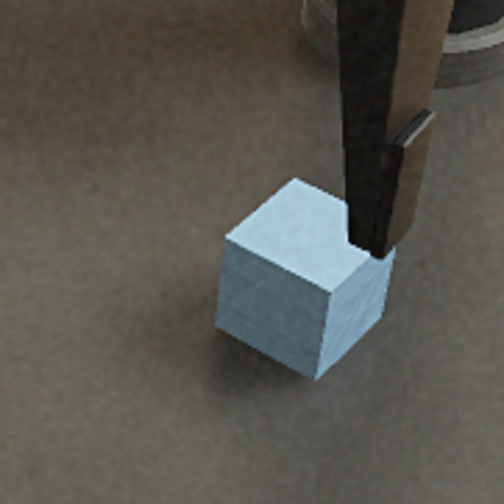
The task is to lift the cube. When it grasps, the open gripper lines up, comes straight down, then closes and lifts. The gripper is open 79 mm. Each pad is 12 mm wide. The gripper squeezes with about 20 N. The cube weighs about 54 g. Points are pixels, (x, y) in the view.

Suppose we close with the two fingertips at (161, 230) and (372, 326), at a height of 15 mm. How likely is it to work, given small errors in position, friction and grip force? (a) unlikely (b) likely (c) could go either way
b
